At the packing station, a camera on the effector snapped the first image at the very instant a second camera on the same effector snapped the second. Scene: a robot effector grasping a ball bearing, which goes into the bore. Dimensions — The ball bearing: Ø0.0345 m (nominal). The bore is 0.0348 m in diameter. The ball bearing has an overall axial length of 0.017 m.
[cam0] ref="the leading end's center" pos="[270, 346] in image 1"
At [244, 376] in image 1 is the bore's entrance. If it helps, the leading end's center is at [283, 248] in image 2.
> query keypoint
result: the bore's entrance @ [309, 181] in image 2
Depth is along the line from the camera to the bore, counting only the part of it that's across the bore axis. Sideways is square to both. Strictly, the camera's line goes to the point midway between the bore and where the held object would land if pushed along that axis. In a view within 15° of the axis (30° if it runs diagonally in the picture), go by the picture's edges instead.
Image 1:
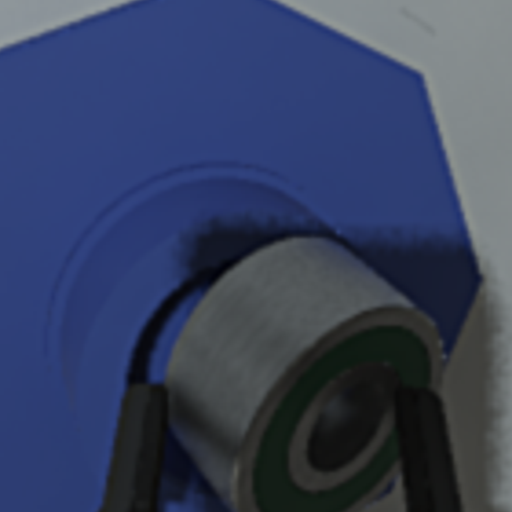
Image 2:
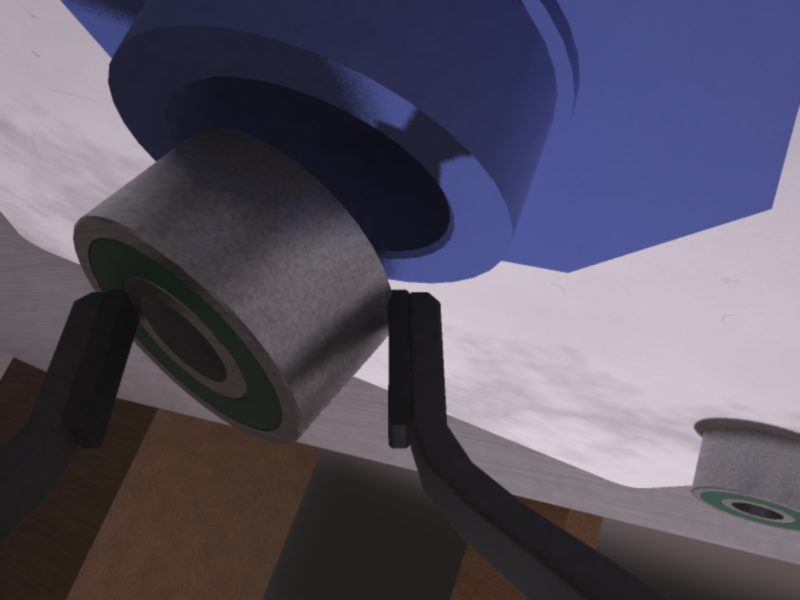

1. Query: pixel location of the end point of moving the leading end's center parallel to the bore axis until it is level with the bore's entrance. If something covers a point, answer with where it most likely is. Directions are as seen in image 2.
[302, 205]
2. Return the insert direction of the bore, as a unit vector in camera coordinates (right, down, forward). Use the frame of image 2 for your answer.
[0.34, -0.88, 0.33]
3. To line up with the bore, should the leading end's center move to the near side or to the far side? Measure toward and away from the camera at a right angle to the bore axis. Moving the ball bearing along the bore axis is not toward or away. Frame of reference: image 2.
Near side
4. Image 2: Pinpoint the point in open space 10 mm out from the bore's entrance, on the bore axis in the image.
[276, 254]
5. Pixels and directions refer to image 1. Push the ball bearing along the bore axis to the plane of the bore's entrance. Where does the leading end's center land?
[256, 327]
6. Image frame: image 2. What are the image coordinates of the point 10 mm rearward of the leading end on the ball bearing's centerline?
[227, 299]
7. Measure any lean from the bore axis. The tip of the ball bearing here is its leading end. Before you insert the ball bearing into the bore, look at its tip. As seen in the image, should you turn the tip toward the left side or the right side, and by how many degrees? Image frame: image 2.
The left side, 20 degrees
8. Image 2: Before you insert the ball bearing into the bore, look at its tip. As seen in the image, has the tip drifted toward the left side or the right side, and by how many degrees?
The right side, 20 degrees
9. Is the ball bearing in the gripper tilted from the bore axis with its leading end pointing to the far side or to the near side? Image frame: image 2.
Far side
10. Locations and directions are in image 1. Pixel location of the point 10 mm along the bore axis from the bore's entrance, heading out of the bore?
[266, 409]
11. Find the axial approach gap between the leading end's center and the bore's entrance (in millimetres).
6.5
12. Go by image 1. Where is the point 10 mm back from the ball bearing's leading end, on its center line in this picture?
[313, 391]
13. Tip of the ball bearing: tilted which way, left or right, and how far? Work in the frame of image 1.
6° to the left
